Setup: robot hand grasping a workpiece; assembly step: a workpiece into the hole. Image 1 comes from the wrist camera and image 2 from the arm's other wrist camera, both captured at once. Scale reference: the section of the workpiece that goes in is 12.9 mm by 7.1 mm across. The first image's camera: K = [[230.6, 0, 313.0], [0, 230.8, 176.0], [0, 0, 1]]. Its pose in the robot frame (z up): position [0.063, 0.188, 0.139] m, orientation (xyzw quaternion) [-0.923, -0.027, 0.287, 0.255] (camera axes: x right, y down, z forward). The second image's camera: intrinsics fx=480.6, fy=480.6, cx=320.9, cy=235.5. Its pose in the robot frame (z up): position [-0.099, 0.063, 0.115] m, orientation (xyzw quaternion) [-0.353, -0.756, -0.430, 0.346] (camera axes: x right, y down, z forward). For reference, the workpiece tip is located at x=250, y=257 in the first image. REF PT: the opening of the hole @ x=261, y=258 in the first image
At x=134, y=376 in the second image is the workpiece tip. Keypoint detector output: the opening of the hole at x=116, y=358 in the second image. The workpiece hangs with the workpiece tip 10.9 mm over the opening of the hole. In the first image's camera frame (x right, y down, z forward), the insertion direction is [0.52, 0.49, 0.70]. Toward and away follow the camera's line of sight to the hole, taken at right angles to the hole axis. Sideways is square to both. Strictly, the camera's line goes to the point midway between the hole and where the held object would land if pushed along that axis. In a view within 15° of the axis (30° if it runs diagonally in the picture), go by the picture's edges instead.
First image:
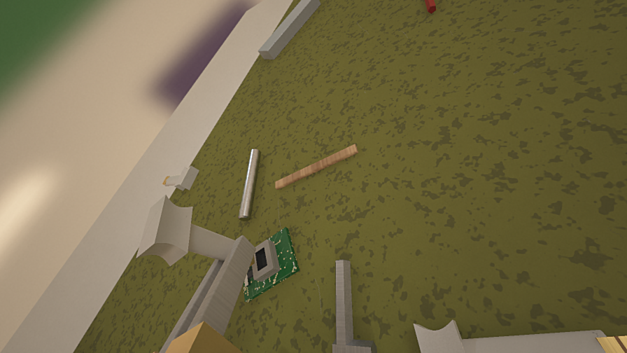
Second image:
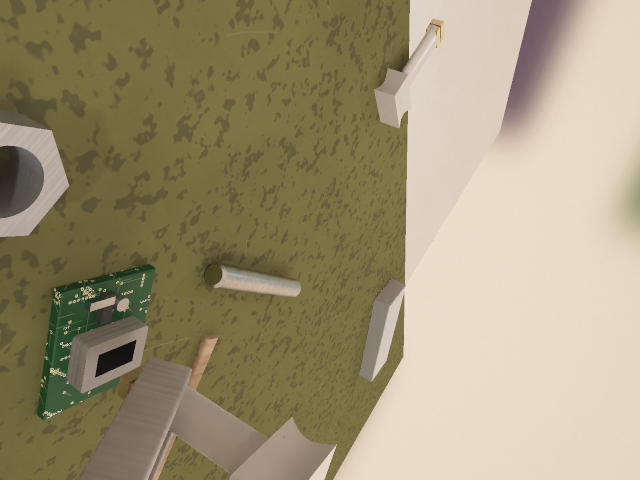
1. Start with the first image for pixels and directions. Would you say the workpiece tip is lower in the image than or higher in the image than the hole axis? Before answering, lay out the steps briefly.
Leading end at x=250, y=257, hole at x=261, y=258
Gap along the axis ≈ 10.9 mm
Pushed straight in, it lands at x=261, y=261
Its miss has a component of 2.0 px toward the bottom of the picture
Scale that way ≈ 1.5 px/mm
Offset = 2.0 / 1.5 = 1.3 mm
=> Lower
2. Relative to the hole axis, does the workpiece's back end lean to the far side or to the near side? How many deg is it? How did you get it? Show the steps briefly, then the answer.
Leading end at x=250, y=257
50 mm back along its center line: x=182, y=234
If it were straight, that would be at x=183, y=234
The difference has a component of 2.0 px to the far side
At about 0.92 px/mm, that's 2.0 / 0.92 = 2.2 mm
Its back end leans asin(2.2 / 50) = 3° that way, so its leading end points to the near side
=> Far side, 3°
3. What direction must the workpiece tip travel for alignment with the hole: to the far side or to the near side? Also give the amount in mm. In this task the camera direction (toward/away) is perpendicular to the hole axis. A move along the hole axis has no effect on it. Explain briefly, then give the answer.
The first image: leading end at x=250, y=257, hole at x=261, y=258
The second image: leading end at x=134, y=376, hole at x=116, y=358
Let g be the gap along the axis, d the offset away from the first image's camera, and s the offset downward in the first image
s ≈ 1.4 mm
In the first image it looks 7.2 mm out along the axis: 0.71 g + 0.7 d = 7.2
In the second image it looks 1.0 mm across the axis (down is positive): -0.99 d + 0.11 s = 1.0
Solving: g = 11.0 mm, d = -0.9 mm
=> Far side, 0.9 mm
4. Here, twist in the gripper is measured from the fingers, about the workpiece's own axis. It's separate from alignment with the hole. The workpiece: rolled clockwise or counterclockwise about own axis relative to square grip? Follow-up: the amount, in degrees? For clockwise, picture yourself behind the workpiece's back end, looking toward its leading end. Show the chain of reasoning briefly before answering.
Across its leading end, its midline runs from x=249, y=249 to x=251, y=265
Square in the fingers, that would run from x=249, y=249 to x=251, y=265
So it's rolled about 0°
=> 0°
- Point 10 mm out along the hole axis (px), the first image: x=251, y=255
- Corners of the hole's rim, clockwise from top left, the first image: x=255, y=252, x=264, y=246, x=267, y=265, x=257, y=271
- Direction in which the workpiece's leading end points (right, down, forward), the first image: [0.55, 0.49, 0.68]
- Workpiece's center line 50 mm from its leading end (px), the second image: x=259, y=461
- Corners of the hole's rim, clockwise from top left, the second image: x=98, y=355, x=136, y=339, x=132, y=360, x=94, y=377
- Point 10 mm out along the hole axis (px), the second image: x=136, y=373
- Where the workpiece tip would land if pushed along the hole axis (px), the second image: x=112, y=359
